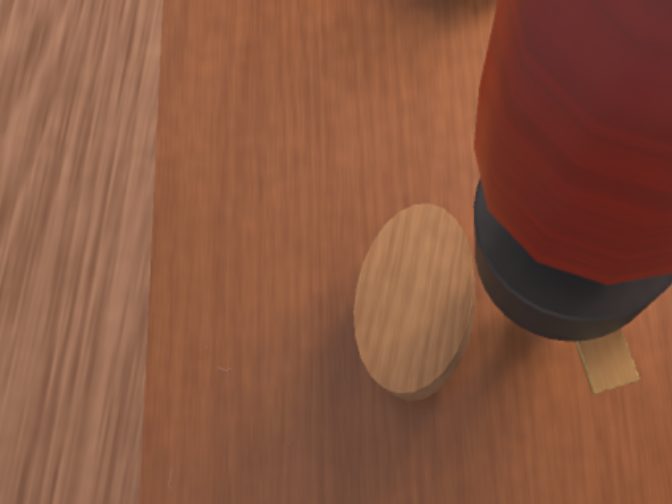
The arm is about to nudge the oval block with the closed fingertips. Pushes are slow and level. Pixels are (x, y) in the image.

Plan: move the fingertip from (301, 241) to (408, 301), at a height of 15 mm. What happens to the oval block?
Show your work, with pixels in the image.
In the image, it goes mostly right.
The center of mass is at (418, 304).
The push's line passes through the center of mass.
Pushing right, through the center of mass, slides it with almost no turn.
Answer: It slides along with almost no turn.
